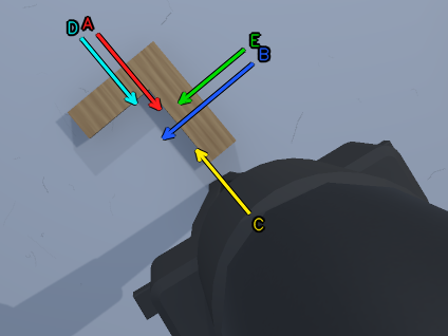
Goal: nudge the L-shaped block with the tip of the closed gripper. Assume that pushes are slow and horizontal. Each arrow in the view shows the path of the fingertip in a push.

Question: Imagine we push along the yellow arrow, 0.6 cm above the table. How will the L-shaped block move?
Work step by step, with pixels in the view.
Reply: The push goes from [248, 212] to [197, 150].
In the view, it goes mostly up.
The center of mass is at [154, 101].
The push's line passes through the center of mass.
Pushing up, through the center of mass, slides it with almost no turn.
Answer: It slides along with almost no turn.
